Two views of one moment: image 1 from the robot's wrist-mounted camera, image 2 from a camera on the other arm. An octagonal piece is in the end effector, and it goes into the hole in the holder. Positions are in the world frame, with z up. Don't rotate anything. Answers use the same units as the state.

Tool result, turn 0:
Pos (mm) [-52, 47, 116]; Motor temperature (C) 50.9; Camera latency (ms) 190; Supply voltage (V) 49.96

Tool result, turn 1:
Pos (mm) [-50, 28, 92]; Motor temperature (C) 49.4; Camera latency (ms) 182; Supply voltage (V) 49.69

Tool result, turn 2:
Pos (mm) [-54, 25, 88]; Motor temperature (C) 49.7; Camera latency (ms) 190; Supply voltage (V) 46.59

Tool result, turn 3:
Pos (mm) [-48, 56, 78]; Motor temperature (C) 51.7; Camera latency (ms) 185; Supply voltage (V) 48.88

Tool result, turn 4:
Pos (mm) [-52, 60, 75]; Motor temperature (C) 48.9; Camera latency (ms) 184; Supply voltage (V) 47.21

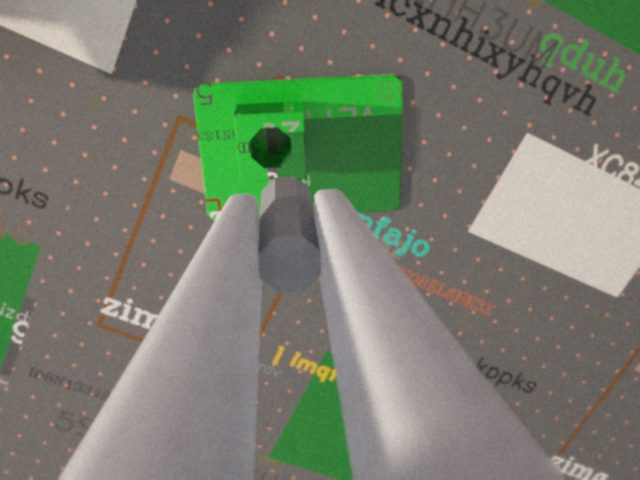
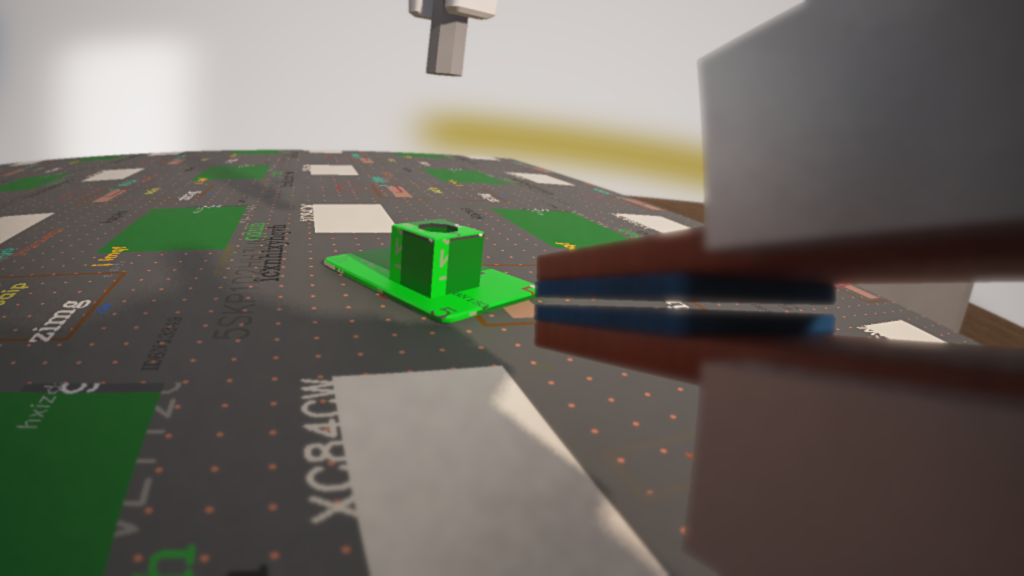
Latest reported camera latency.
184 ms
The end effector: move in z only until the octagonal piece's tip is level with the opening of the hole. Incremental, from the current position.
[0, 0, -41]
